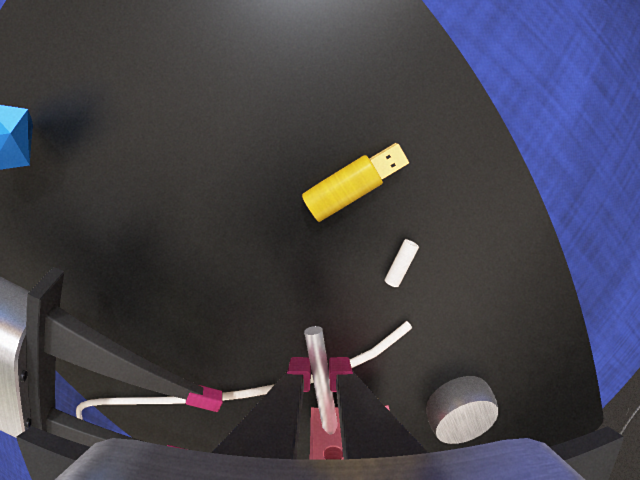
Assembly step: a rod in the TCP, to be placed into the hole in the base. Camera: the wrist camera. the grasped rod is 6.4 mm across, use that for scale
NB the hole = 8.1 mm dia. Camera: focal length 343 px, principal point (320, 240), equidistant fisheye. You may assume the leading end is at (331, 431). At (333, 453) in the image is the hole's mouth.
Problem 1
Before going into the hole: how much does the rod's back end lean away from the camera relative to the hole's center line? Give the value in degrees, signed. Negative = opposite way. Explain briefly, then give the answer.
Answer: If it were straight, the rod would be seen about 38° from end-on
It's seen about 45° from end-on
Its back end leans 45 - 38 = 7° away from the camera, so its leading end points toward the camera
Answer: 7

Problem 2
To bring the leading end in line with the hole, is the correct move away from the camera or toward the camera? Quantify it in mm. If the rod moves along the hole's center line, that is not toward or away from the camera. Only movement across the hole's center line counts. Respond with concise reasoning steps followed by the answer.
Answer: Leading end at (331, 431), hole at (333, 453)
Gap along the axis ≈ 10.3 mm
Pushed straight in, it lands at (330, 445)
Its miss has a component of 8.0 px away from the camera
Scale that way ≈ 1.78 px/mm
Offset = 8.0 / 1.78 = 4.5 mm
Answer: Toward, 4.5 mm

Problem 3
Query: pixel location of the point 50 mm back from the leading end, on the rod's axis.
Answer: (313, 330)

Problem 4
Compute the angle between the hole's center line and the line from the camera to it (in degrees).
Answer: 34°

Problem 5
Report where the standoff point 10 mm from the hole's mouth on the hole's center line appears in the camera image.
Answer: (333, 440)

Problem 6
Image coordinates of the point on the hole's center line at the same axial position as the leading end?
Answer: (333, 439)
